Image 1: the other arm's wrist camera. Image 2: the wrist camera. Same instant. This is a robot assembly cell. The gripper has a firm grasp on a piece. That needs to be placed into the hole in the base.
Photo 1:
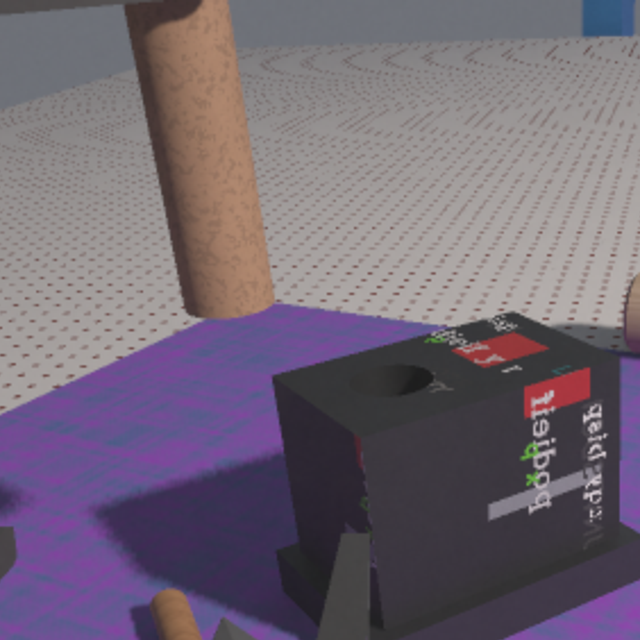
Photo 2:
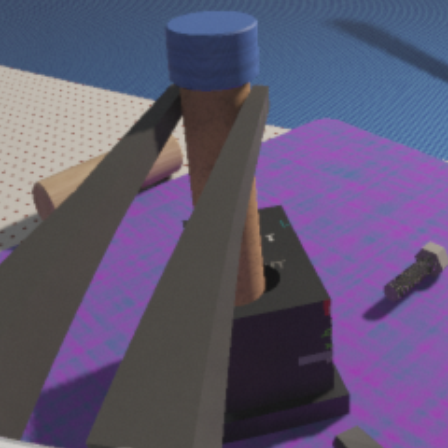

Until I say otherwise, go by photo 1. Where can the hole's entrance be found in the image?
(391,380)
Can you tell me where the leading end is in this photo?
(230,304)
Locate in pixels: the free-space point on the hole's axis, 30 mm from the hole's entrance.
(377,248)
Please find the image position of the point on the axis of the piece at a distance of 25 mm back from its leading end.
(208,183)
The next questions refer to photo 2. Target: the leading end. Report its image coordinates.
(234,287)
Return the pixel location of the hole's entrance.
(254,278)
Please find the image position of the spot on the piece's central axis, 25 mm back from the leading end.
(226,220)
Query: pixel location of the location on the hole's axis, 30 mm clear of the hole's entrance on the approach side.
(248,210)
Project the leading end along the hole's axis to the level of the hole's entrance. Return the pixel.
(241,337)
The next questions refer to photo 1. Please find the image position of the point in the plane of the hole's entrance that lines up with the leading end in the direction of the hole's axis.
(247,398)
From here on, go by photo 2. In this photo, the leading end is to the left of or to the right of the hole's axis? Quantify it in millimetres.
7.2 mm left
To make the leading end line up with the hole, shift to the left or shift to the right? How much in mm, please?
7.2 mm right
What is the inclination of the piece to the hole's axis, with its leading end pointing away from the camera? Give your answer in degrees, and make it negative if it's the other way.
0
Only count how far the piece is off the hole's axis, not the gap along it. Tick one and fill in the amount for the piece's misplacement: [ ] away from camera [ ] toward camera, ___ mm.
Toward camera, 31.7 mm
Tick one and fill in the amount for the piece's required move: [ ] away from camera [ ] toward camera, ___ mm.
Away from camera, 31.7 mm
